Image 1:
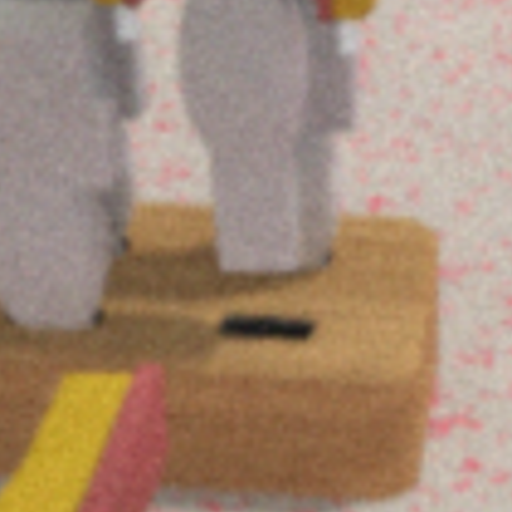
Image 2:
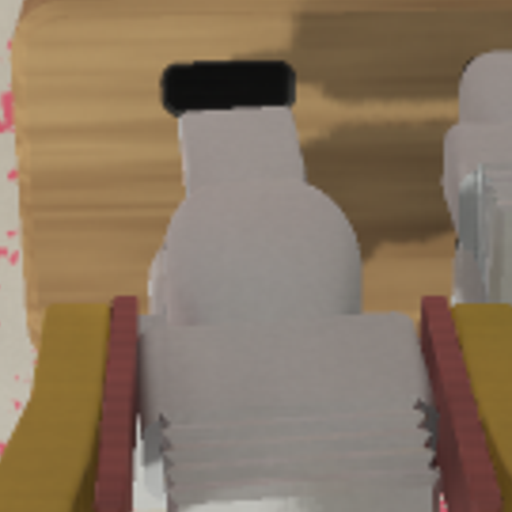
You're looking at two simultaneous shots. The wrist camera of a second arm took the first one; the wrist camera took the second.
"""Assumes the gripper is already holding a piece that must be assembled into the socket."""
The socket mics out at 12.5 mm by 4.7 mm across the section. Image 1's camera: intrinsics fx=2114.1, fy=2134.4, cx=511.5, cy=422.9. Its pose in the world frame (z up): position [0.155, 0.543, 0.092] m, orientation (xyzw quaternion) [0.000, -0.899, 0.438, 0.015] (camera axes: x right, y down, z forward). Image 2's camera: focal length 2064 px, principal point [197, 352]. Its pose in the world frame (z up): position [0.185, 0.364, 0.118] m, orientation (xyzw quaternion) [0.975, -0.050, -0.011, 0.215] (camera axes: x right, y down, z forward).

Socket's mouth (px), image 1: [267, 327]
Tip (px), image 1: [260, 266]
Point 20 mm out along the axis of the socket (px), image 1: [260, 204]
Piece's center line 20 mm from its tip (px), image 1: [248, 127]
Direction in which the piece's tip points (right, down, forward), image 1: [0.02, 0.88, 0.48]
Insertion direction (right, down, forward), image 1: [-0.03, 0.79, 0.62]
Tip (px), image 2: [235, 122]
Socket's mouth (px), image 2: [228, 88]
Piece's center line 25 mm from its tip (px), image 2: [258, 259]
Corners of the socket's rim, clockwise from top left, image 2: [165, 67], [290, 65], [291, 110], [166, 112]
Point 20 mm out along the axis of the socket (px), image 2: [231, 155]
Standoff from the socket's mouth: 10 mm
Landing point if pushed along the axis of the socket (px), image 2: [233, 90]
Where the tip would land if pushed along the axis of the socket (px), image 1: [263, 326]
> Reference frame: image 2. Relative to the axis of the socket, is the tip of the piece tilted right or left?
Left
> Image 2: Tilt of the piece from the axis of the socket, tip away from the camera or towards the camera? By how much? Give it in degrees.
9° towards
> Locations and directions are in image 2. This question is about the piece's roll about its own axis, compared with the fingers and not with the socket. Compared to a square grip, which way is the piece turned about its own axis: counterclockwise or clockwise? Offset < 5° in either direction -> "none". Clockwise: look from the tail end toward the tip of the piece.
none
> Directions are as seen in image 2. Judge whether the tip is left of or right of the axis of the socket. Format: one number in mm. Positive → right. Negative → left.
1
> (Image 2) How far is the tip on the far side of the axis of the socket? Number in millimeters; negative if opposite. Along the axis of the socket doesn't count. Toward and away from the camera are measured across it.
0
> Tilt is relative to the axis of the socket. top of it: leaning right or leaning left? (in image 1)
left
